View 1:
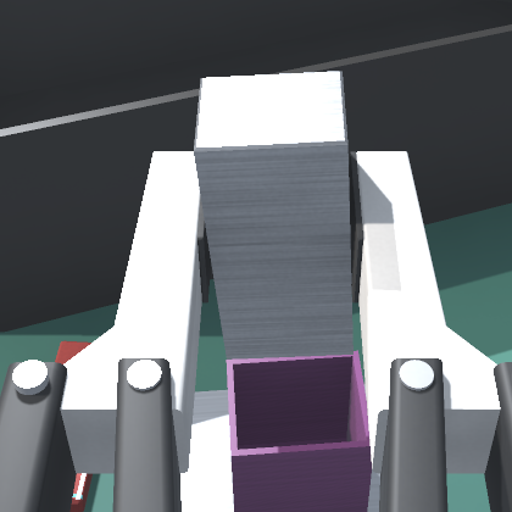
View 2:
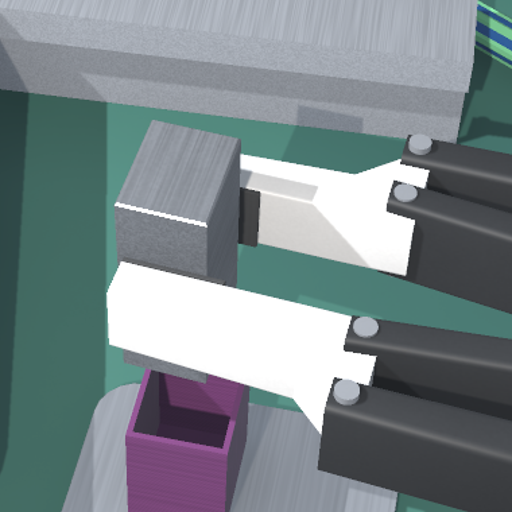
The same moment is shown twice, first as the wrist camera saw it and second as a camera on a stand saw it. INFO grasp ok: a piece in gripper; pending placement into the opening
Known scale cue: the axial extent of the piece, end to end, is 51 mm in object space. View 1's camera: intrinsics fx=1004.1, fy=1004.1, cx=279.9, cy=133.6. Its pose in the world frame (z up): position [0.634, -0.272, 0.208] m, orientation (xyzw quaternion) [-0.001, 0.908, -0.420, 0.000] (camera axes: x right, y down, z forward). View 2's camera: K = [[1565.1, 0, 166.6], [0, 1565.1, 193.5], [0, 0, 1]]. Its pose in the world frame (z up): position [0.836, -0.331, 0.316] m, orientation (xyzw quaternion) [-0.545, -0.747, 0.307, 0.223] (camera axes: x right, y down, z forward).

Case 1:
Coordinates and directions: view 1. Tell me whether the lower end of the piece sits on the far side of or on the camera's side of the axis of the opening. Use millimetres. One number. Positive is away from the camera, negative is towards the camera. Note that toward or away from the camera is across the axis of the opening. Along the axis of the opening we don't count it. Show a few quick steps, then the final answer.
View 1: tip at (289, 319), opening at (297, 400)
View 2: tip at (180, 331), opening at (189, 395)
Let g be the gap along the axis, d the offset away from view 1's camera, and s the offset to the right in view 1
s ≈ -1.7 mm
In view 1 it looks 14.7 mm out along the axis: 0.57 g + 0.82 d + 0.01 s = 14.7
In view 2 it looks -2.1 mm across the axis (right is positive): -0.95 d + 0.3 s = -2.1
Solving: g = 23.4 mm, d = 1.7 mm
Answer: 1.7
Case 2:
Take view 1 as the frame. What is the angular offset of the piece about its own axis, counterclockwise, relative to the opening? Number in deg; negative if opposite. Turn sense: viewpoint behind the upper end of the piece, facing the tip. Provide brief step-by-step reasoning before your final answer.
Across its tip, its midline runs from (231, 321) to (348, 317)
Matched to the opening, that would run from (231, 325) to (348, 313)
So it's rolled about 5° clockwise
Answer: -5
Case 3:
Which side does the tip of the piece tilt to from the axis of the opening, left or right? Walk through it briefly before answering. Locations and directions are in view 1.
Tip at (289, 319)
50 mm back along its center line: (271, 114)
If it were straight, that would be at (291, 112)
The difference has a component of 20.2 px left
At about 6.44 px/mm, that's 20.2 / 6.44 = 3.1 mm
Its upper end leans asin(3.1 / 50) = 4° that way, so its tip points right
Answer: right
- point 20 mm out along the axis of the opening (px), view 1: (298, 338)
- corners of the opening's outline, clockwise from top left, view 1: (232, 364), (352, 356), (366, 440), (237, 449)
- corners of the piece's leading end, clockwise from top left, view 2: (158, 283), (233, 301), (204, 382), (126, 362)
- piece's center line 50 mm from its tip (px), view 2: (178, 174)
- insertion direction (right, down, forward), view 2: [0.00, 0.70, 0.71]
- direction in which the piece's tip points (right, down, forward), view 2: [0.01, 0.66, 0.75]
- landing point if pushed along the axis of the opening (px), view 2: (180, 399)
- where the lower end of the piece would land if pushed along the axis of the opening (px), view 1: (289, 393)
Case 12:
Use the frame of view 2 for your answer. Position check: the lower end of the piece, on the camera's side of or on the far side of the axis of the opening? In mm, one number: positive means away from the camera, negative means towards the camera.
-1.2
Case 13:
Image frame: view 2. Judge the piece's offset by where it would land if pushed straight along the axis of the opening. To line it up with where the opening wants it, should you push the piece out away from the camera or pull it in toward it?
Push out
